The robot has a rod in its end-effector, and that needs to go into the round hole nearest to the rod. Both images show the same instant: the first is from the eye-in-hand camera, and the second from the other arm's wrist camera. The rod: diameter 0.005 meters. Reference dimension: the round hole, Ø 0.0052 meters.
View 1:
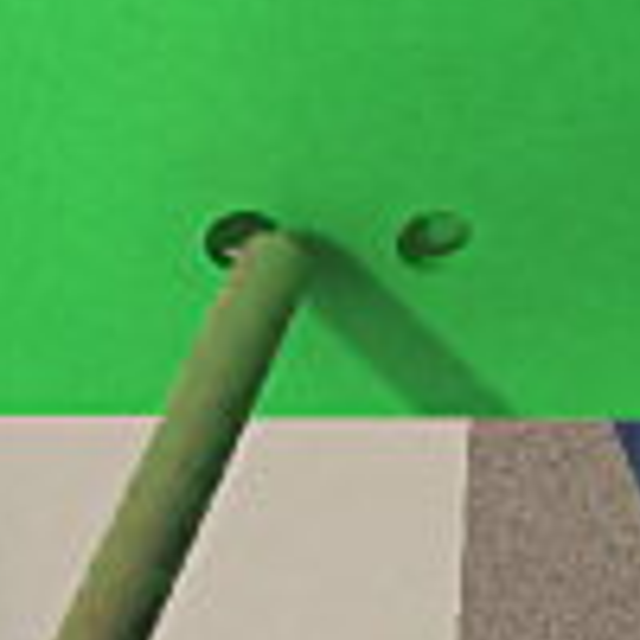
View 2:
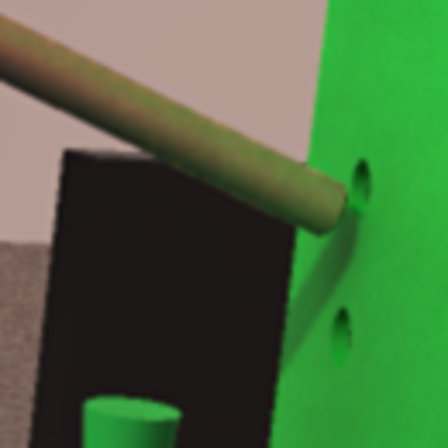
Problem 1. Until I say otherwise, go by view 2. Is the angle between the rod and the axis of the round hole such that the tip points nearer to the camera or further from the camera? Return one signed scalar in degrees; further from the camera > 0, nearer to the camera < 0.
2

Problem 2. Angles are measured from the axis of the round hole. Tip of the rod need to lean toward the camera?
Yes

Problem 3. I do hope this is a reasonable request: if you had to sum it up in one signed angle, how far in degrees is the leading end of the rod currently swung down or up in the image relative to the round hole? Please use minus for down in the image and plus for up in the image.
-20°

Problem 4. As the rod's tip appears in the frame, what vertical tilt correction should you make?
Tip tilted up

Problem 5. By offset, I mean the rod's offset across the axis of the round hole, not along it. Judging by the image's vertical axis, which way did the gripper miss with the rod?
Down

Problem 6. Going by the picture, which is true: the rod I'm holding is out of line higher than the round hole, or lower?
lower
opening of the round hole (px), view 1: (243, 241)
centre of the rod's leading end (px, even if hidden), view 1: (278, 259)
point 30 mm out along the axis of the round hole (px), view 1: (270, 577)
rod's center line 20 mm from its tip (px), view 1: (184, 462)
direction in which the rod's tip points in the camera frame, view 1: [0.34, -0.54, 0.77]
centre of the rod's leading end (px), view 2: (335, 213)
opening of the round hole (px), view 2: (360, 189)
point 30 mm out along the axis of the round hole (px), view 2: (8, 155)
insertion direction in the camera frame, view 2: [0.94, 0.08, 0.33]
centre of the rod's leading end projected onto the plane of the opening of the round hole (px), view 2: (357, 215)
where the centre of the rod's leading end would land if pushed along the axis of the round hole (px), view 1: (276, 240)
